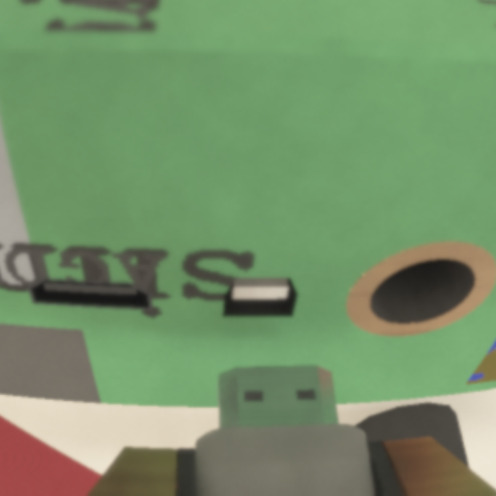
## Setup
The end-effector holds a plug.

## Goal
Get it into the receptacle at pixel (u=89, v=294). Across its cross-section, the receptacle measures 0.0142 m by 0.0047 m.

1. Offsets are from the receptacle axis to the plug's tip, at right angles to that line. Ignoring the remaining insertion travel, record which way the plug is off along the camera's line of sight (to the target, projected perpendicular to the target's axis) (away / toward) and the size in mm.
Away, 8 mm
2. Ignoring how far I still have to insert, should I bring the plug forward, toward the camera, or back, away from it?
I should bring it forward.
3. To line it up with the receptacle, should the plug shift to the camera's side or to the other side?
the camera's side
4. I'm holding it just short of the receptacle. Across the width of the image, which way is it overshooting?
To the right.
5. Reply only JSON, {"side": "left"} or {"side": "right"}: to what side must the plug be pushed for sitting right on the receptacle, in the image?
{"side": "left"}
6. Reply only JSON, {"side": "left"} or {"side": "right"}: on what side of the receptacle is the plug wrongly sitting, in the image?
{"side": "right"}
